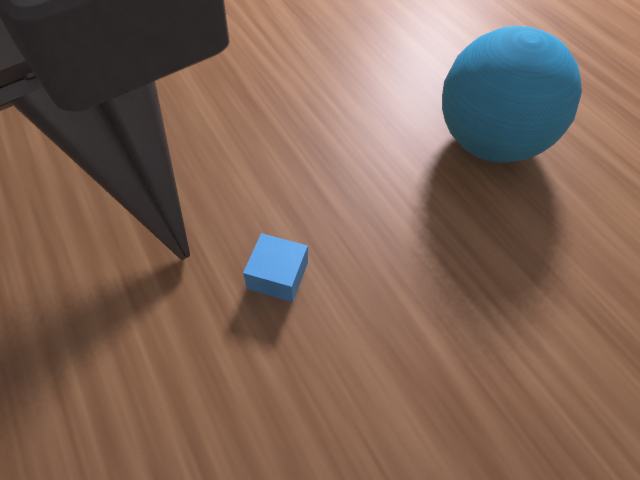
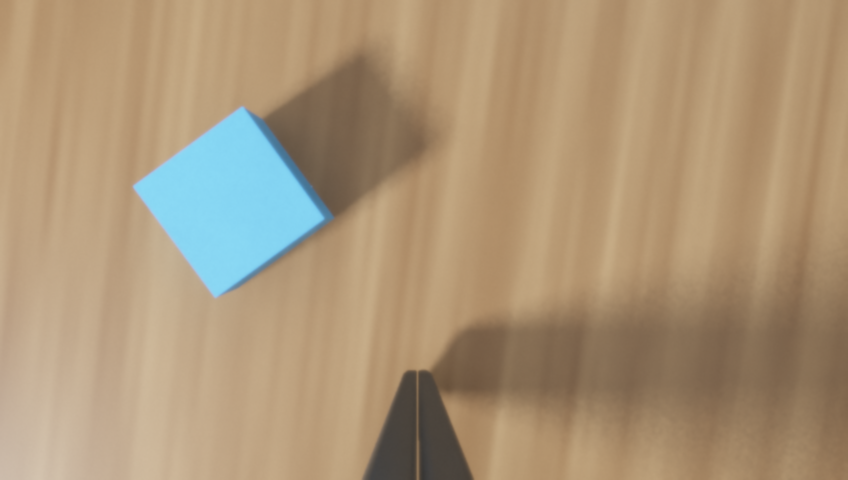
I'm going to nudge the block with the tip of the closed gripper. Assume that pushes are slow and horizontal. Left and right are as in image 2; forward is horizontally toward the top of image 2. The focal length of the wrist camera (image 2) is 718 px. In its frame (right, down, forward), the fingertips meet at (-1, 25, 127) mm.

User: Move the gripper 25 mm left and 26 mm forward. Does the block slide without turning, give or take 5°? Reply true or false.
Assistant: true
